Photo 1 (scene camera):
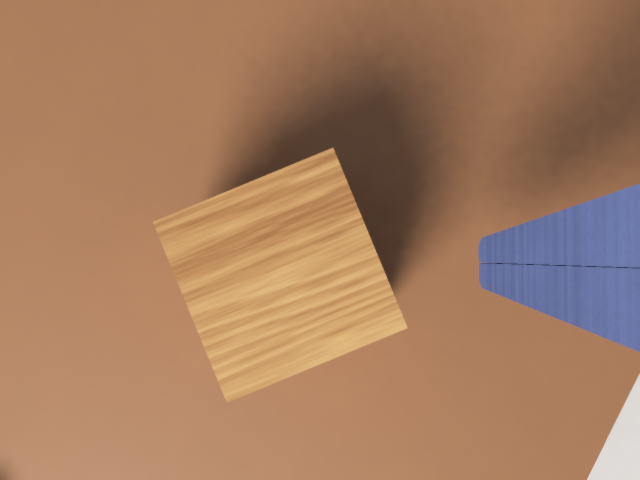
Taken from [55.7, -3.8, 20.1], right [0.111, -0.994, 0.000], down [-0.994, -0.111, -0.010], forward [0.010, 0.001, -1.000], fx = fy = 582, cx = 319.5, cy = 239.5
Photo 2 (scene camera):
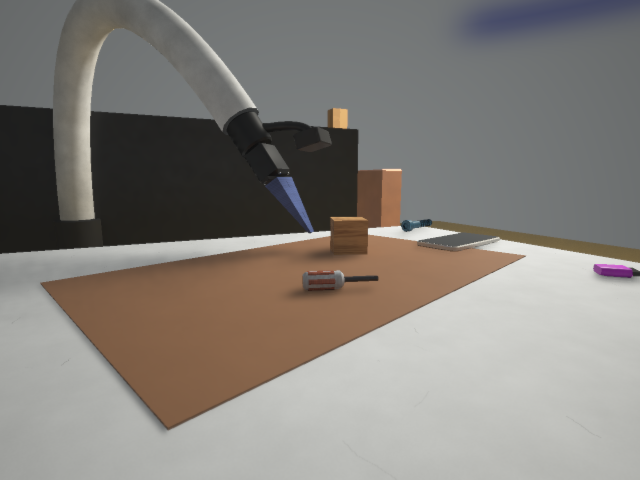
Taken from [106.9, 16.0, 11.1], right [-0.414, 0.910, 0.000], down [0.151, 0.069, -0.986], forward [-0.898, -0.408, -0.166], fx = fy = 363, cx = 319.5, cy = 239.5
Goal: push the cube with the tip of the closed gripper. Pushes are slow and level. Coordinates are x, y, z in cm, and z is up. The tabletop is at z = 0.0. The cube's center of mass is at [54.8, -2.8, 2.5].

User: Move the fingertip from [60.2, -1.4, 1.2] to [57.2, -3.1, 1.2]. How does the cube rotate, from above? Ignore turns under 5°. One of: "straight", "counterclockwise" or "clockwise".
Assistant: clockwise

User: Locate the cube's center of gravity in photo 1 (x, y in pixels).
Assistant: [285, 270]
